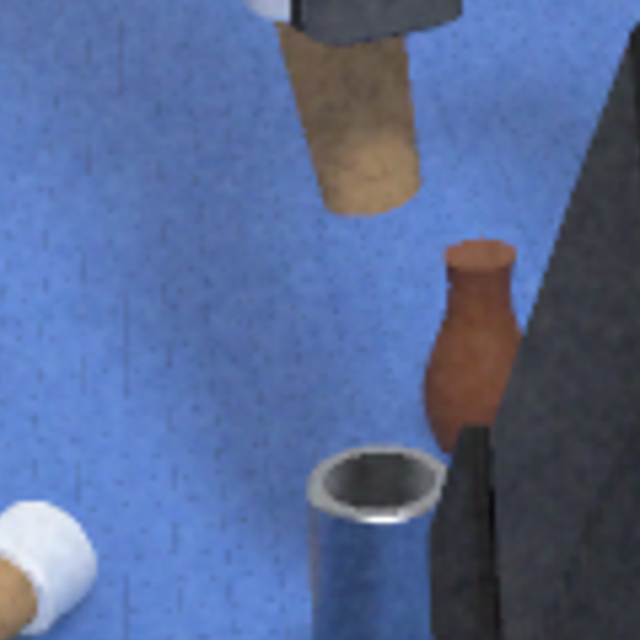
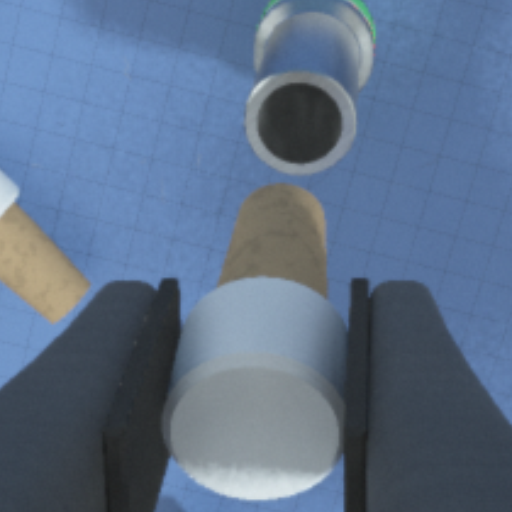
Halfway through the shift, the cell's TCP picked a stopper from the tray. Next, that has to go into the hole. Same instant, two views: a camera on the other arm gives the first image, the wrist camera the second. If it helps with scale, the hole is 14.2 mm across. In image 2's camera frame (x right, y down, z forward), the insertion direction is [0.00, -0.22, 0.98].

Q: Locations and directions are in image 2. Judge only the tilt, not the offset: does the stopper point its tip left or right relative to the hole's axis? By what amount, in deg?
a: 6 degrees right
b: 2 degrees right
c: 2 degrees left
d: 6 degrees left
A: c
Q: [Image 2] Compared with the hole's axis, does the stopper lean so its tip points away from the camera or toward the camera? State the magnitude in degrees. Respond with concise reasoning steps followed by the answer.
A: Tip at (281, 220)
30 mm back along its center line: (262, 373)
If it were straight, that would be at (259, 334)
The difference has a component of 39.4 px away from the camera
At about 8.41 px/mm, that's 39.4 / 8.41 = 4.7 mm
Its tail end leans asin(4.7 / 30) = 9° that way, so its tip points toward the camera
Answer: Toward, 9 degrees
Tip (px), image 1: (372, 192)
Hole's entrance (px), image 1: (379, 480)
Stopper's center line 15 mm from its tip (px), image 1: (348, 71)
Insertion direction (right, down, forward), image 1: [0.09, 0.79, 0.60]
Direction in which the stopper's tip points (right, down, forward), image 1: [0.24, 0.74, 0.62]
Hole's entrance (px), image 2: (299, 123)
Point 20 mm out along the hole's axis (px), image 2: (290, 167)
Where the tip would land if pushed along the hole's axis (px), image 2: (300, 123)
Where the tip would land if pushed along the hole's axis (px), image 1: (379, 481)
